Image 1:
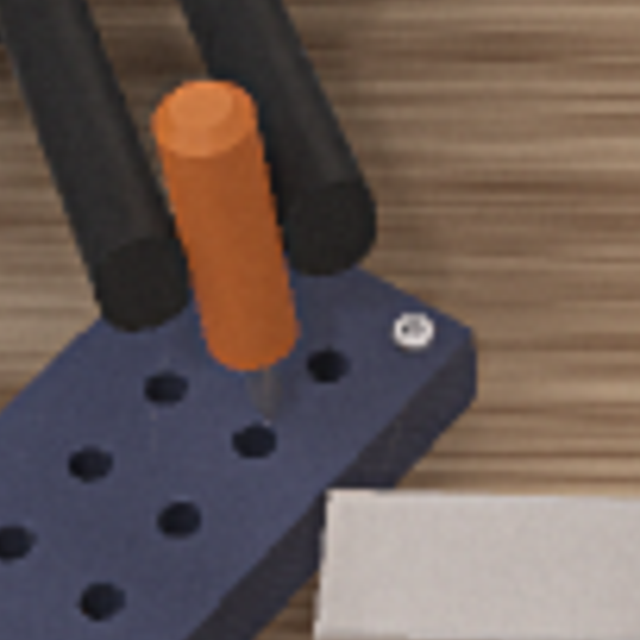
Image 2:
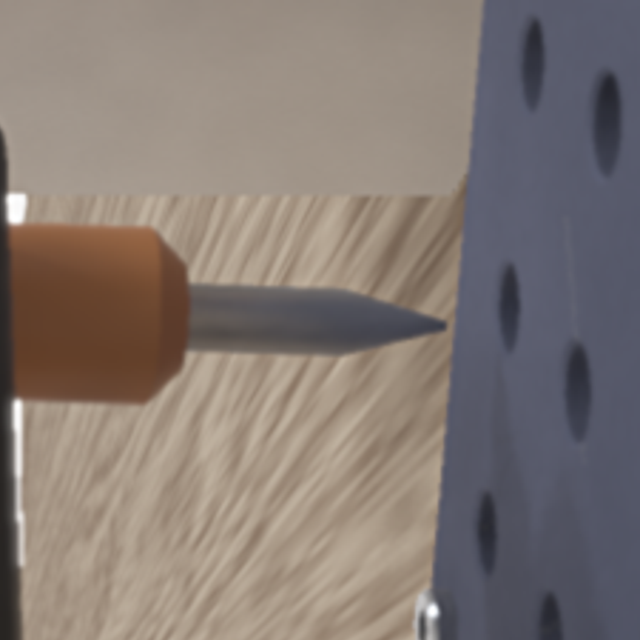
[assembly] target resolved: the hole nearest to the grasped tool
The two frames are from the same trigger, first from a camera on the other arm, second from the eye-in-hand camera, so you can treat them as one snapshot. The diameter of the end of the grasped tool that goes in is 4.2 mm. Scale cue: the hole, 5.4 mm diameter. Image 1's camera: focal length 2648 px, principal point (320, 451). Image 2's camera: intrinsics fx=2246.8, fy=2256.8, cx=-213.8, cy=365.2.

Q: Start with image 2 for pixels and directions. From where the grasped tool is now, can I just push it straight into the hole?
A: No. Swing the grasped tool's back end 2° farther from the camera, pivoting on its tip. Move the grasped tool 0.0011 m up in the image and 0.0022 m closer to the camera. Then slide it straight in.
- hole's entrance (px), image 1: (255, 440)
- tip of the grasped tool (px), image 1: (272, 423)
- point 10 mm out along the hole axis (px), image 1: (247, 390)
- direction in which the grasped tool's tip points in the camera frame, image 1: [0.12, 0.58, 0.81]
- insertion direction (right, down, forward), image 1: [0.07, 0.59, 0.80]
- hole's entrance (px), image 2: (506, 308)
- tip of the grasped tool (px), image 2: (445, 325)
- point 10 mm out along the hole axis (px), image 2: (336, 307)
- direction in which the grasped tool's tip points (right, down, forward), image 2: [1.00, 0.03, -0.02]
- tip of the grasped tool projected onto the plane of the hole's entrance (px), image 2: (496, 326)
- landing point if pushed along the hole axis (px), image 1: (274, 437)
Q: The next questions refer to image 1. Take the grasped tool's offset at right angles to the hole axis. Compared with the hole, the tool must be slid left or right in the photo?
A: Left
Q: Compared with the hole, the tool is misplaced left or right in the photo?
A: Right
